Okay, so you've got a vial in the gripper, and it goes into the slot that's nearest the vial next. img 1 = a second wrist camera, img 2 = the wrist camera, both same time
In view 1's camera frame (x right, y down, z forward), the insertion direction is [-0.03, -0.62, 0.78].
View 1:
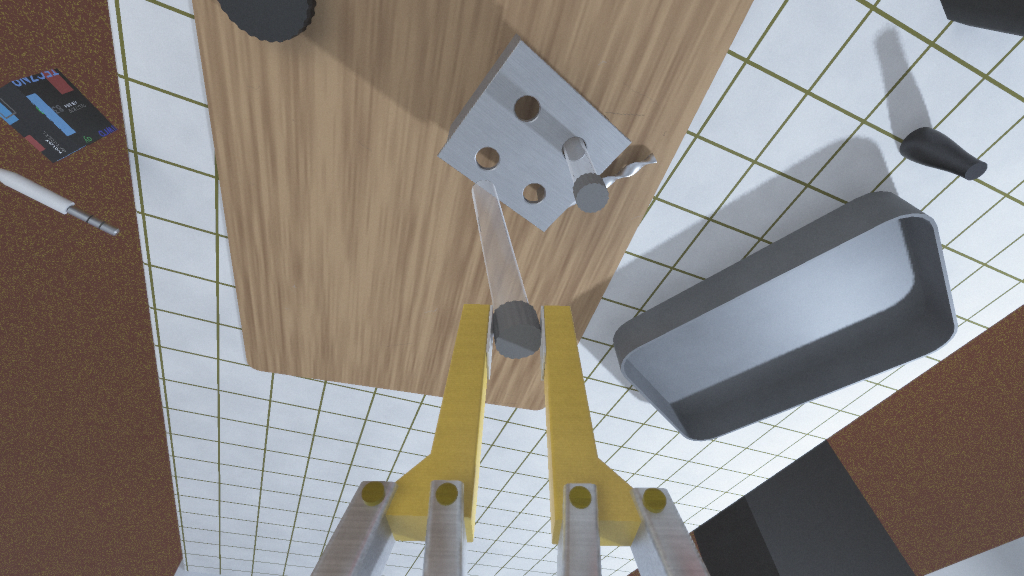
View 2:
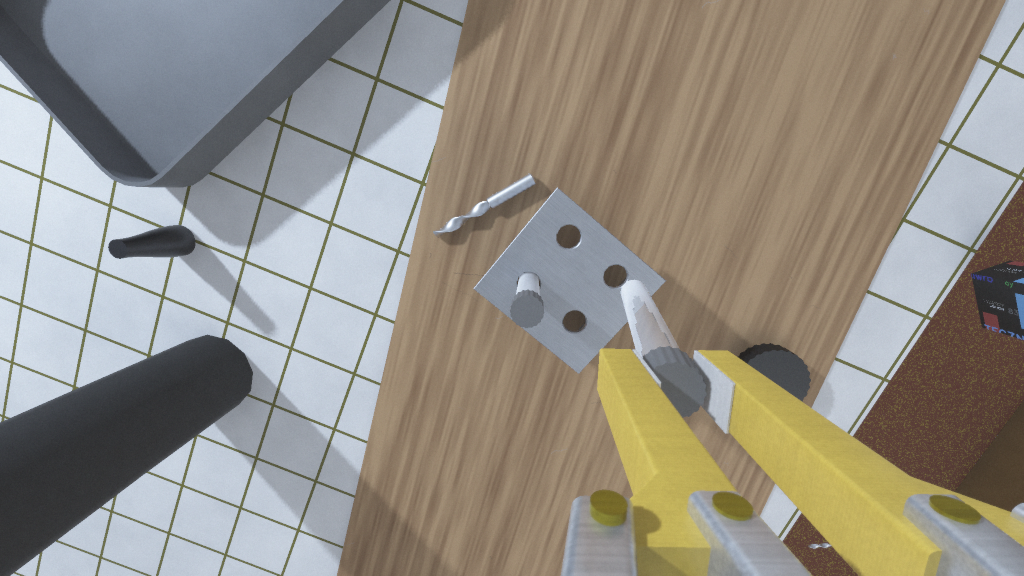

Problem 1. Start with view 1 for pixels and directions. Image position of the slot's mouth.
(487, 159)

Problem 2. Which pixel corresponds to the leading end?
(483, 190)

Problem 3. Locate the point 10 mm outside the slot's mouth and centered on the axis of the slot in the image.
(487, 166)

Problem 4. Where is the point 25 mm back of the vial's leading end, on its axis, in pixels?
(489, 214)

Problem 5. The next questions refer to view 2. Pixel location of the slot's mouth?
(615, 276)

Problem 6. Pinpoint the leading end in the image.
(633, 291)

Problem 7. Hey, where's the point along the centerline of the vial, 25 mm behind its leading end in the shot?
(638, 305)

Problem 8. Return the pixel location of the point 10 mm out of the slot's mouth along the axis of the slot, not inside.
(619, 280)

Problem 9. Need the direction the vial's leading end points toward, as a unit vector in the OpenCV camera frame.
[0.18, -0.22, 0.96]

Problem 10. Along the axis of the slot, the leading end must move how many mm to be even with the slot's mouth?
39 mm

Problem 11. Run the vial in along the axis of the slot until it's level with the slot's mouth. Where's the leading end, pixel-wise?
(618, 276)

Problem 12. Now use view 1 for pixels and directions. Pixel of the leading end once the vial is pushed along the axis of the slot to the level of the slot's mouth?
(485, 159)

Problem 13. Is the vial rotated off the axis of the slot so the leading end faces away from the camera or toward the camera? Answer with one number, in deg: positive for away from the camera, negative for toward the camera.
+1.1

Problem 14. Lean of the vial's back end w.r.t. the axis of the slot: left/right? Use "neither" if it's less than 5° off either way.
Right

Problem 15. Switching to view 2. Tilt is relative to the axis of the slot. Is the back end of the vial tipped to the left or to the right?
left
